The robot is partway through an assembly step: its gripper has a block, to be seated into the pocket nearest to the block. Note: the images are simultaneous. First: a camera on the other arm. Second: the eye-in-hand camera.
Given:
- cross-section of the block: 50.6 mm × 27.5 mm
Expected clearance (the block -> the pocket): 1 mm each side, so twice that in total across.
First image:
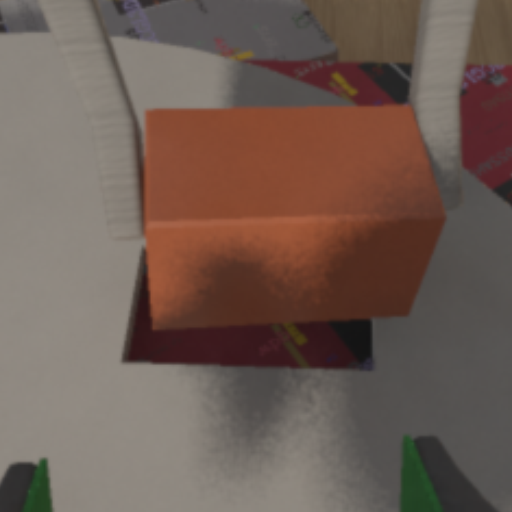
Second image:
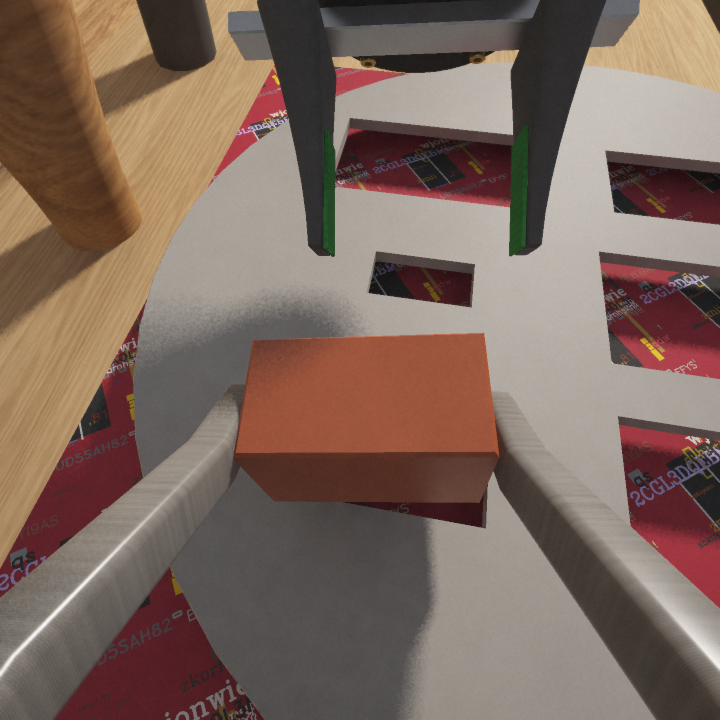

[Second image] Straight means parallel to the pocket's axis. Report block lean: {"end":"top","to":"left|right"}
{"end":"top","to":"left"}
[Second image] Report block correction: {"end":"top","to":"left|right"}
{"end":"top","to":"right"}
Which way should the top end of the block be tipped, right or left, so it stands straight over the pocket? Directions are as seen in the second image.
It should be tipped right.
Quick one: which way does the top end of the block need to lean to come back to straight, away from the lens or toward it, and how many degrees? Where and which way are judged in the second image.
Away from the lens, 2°
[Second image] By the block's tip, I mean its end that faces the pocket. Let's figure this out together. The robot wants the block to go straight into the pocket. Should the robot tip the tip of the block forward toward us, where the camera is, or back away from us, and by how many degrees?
Forward toward us, 2 degrees.
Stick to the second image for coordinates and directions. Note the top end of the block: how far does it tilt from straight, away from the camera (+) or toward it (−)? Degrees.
-2°
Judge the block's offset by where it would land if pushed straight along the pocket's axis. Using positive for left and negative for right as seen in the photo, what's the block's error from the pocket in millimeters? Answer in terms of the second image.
+5.4 mm
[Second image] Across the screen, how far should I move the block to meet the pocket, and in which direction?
5.4 mm to the right
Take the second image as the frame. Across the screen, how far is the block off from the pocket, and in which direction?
5.4 mm to the left
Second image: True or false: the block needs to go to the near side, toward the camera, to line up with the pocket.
False
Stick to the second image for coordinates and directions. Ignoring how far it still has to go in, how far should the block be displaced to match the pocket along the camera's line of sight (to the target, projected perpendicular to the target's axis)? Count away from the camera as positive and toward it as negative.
+2.5 mm
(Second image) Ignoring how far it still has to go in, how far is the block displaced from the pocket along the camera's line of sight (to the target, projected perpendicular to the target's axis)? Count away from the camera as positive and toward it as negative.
-2.5 mm
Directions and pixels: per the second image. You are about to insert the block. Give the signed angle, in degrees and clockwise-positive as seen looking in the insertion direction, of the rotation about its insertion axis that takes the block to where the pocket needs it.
+8°
